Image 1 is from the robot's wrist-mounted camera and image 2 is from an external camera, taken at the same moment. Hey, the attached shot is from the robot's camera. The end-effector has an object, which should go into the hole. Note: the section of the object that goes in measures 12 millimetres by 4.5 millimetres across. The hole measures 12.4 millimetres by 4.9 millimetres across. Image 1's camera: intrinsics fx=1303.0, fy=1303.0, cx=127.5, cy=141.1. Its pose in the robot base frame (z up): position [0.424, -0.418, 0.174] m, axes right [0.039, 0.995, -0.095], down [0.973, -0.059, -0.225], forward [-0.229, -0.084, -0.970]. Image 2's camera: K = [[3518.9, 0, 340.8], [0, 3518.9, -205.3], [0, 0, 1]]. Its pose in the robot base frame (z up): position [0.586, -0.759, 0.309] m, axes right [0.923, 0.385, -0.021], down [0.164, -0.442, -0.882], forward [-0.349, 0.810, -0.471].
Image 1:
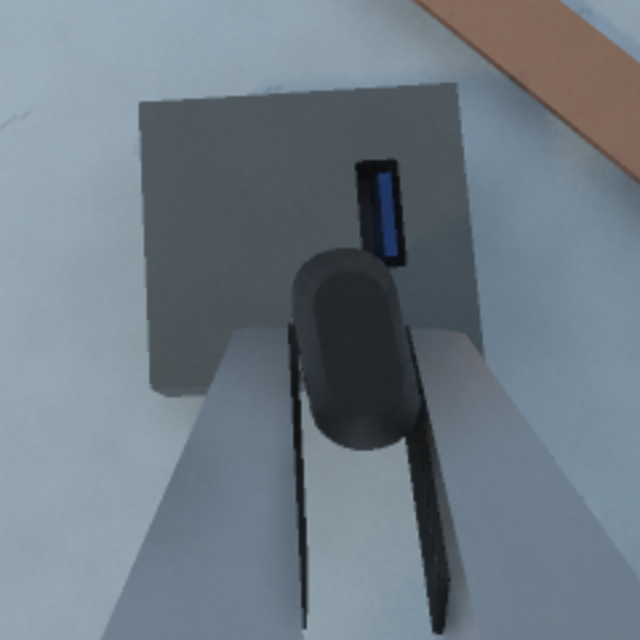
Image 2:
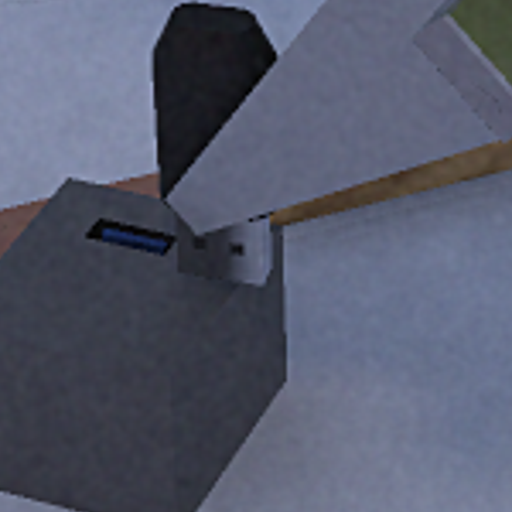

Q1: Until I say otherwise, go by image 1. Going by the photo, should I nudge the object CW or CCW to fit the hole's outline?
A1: Nudge it 7° CW.
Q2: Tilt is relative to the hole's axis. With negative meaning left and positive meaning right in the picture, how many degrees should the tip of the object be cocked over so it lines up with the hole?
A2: -2°
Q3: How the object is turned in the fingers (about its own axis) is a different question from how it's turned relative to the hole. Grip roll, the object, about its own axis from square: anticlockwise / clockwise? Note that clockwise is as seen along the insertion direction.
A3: anticlockwise
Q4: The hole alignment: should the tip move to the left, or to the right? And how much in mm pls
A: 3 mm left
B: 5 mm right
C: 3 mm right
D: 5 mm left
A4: B
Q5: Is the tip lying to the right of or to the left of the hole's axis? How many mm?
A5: left, 5 mm
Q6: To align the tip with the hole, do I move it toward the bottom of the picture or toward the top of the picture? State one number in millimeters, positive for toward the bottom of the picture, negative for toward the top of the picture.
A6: -17
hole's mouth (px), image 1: (380, 213)
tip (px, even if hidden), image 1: (341, 366)
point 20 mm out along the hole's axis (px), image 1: (399, 178)
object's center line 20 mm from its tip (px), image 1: (348, 356)
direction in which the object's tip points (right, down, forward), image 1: [0.13, 0.21, 0.97]
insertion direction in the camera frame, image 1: [0.09, 0.22, 0.97]
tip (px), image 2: (225, 270)
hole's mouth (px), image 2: (131, 236)
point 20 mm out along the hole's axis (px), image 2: (124, 115)
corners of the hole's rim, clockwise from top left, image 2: (99, 218), (179, 236), (164, 255), (83, 237)
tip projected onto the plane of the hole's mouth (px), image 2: (225, 286)
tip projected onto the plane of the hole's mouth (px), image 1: (339, 367)
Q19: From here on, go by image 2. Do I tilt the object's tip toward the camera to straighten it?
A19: Yes.
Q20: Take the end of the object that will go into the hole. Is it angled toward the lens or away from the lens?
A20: Away from the lens
